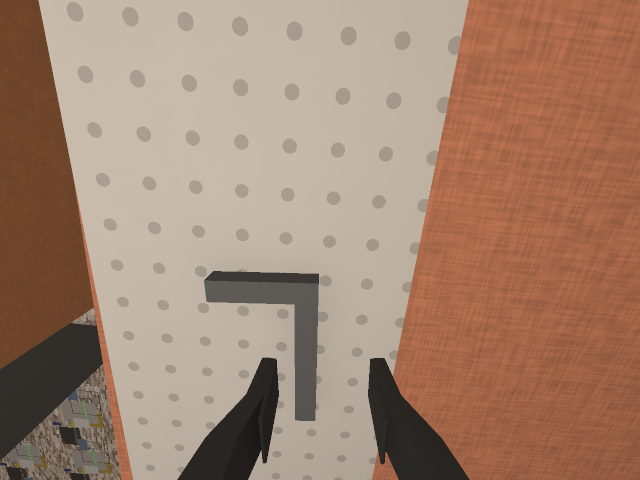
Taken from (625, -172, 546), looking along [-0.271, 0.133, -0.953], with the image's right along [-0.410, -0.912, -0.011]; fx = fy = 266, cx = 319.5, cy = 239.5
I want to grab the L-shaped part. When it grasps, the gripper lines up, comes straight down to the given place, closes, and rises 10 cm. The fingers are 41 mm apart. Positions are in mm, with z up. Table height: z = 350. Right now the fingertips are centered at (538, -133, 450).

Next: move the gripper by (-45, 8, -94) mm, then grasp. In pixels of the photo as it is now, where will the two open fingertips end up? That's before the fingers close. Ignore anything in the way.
(312, 329) and (361, 330)

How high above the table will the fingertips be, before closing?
6 mm

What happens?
A finger hits the L-shaped part on the way in.

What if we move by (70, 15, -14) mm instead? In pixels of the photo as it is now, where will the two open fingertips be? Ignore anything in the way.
(180, 245) and (273, 245)

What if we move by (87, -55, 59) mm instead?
(278, 101) and (615, 98)
